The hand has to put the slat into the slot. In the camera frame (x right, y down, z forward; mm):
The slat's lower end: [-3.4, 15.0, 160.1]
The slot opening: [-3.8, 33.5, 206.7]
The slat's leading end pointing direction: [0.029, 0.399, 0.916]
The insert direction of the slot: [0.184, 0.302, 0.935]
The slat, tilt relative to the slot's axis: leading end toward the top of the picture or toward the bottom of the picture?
down
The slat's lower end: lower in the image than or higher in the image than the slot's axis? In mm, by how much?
3.2 mm higher
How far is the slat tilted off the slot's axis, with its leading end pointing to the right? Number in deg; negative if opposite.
-9
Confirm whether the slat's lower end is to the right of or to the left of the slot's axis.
right
